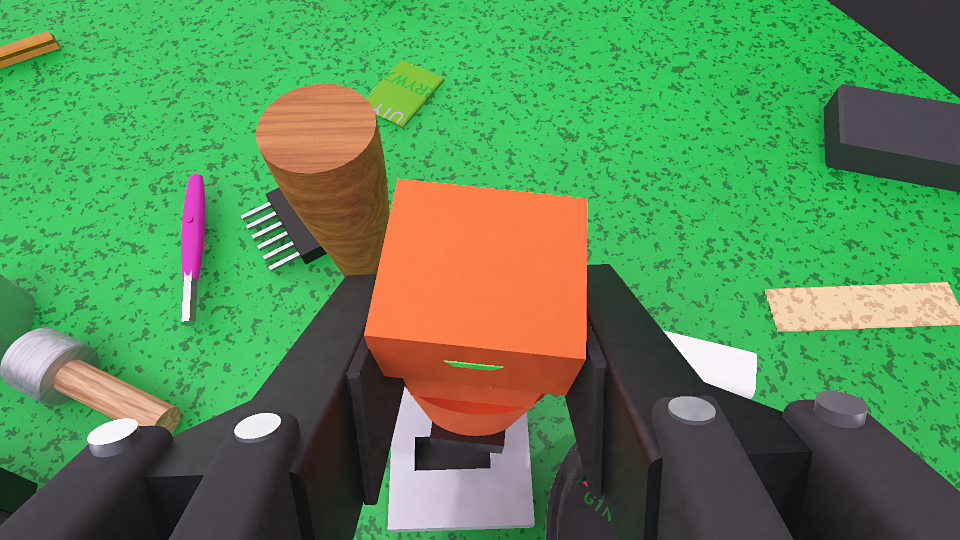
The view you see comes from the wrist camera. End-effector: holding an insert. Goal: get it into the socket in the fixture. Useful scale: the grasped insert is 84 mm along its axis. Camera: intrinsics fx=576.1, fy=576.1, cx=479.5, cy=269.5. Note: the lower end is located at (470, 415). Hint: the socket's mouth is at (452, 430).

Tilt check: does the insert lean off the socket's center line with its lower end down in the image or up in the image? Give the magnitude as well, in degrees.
0°
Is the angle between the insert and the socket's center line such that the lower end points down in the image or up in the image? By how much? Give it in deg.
0°
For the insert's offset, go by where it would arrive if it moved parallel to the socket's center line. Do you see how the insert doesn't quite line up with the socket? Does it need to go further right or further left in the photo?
It needs to go further left.
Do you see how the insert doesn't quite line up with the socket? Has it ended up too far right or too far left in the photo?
It's ended up too far right.
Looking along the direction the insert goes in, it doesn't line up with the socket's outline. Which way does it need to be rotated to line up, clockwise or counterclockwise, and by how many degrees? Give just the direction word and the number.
counterclockwise 7
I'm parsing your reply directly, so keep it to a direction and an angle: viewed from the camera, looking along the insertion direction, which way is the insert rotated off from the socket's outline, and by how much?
clockwise 7°
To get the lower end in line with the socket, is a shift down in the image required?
yes
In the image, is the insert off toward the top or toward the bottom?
Top
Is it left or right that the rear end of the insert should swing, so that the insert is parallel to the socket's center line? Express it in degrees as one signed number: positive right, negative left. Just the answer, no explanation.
-3
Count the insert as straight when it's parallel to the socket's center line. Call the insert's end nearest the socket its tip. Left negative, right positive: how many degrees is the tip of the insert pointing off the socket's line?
-3°
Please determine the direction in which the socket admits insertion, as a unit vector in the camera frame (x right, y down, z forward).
[0.01, 0.49, 0.87]
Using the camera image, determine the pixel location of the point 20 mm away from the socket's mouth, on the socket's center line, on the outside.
(448, 412)
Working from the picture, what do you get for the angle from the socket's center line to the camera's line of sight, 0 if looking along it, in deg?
14°
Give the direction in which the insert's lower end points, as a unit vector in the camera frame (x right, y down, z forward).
[-0.04, 0.49, 0.87]
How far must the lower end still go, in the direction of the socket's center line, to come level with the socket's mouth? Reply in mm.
Hard to tell from nearly end-on: probably 5 to 23 mm. A look from the side would settle it.
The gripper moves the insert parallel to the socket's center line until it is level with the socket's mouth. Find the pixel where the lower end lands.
(470, 425)
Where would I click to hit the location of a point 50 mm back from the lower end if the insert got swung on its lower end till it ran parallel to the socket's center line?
(464, 348)
